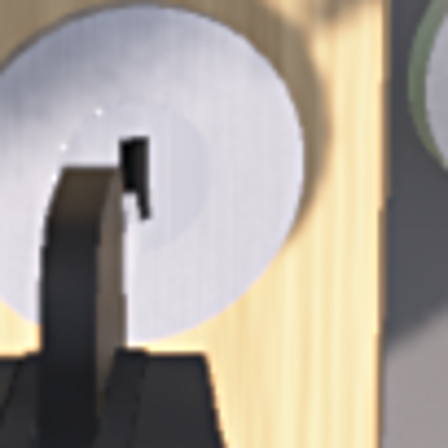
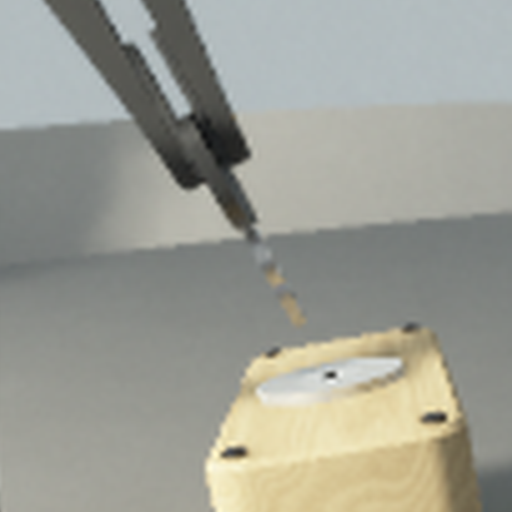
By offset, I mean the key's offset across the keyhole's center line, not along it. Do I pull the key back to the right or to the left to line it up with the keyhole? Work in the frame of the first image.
right

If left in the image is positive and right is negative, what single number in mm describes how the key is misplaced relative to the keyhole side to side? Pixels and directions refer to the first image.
+3.6 mm

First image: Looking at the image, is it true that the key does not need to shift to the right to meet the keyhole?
No

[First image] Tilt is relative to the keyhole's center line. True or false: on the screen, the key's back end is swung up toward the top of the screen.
True

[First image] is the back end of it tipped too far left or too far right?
left
